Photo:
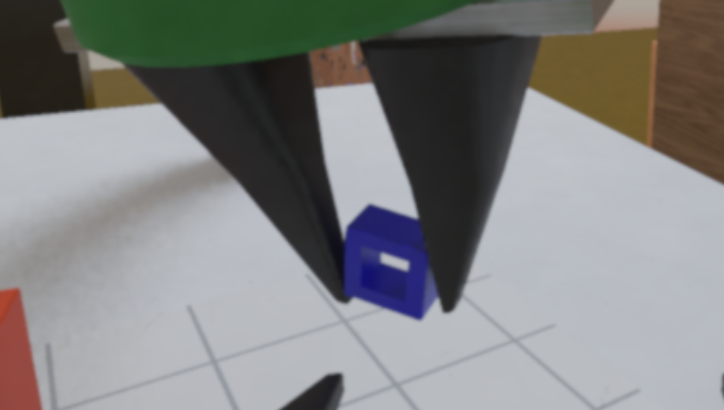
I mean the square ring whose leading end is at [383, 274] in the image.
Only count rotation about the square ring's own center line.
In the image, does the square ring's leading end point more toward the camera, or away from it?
Toward
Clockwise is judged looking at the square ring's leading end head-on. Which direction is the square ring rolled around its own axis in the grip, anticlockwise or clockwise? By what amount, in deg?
Clockwise, 16°
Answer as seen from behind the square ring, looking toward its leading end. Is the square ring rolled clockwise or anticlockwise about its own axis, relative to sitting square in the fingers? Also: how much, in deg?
Anticlockwise, 16°
